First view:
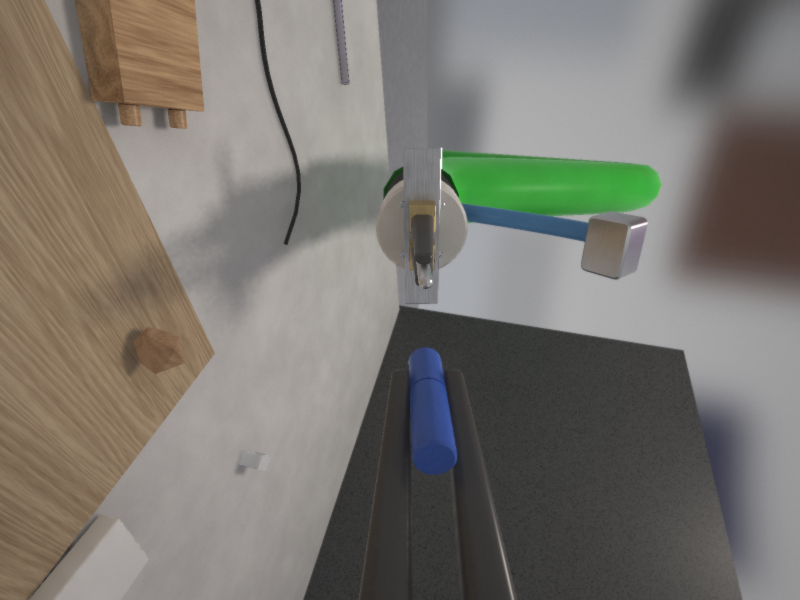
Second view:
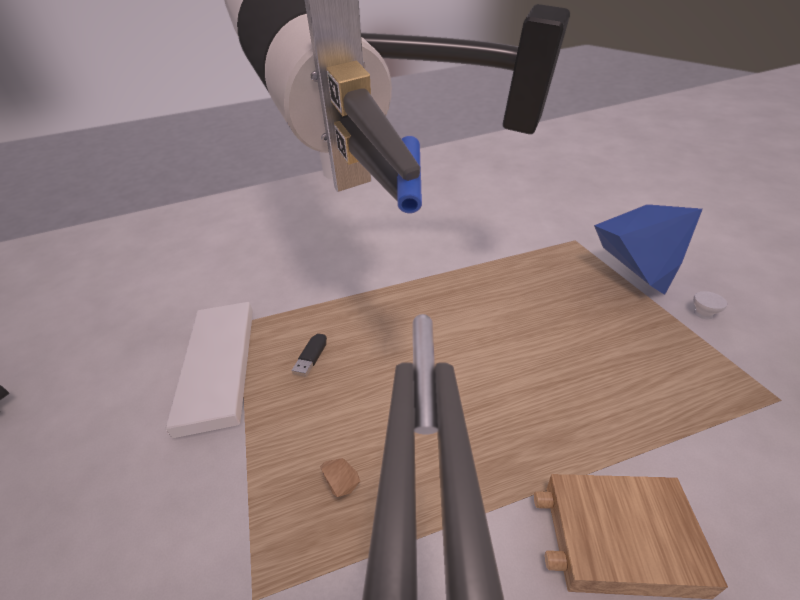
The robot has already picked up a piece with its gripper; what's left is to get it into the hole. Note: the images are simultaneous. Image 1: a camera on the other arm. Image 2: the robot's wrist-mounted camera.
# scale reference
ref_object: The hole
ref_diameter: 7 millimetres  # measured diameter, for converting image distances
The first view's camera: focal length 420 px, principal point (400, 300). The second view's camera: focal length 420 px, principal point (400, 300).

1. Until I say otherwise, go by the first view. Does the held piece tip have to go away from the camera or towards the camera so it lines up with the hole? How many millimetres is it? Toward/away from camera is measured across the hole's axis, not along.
away, 3.2 mm
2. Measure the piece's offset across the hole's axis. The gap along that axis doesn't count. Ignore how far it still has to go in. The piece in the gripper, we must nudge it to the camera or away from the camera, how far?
Away from the camera, 3.2 mm.
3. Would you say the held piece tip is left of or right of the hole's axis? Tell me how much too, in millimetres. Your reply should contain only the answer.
right, 4.4 mm
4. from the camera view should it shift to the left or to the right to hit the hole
to the left
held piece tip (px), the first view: (426, 284)
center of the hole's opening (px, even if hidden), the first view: (424, 360)
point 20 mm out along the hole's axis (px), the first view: (421, 332)
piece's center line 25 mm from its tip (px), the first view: (423, 266)
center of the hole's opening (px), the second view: (409, 204)
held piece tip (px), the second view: (422, 316)
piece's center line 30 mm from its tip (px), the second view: (425, 401)
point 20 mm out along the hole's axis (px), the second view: (409, 238)
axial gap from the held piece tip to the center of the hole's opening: 60.1 mm
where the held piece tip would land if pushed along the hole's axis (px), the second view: (418, 197)
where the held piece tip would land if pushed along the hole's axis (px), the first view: (436, 350)
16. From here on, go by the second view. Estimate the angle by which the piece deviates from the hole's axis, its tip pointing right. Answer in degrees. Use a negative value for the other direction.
0
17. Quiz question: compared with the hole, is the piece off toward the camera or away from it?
Toward it
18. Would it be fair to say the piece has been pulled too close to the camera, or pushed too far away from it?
pulled
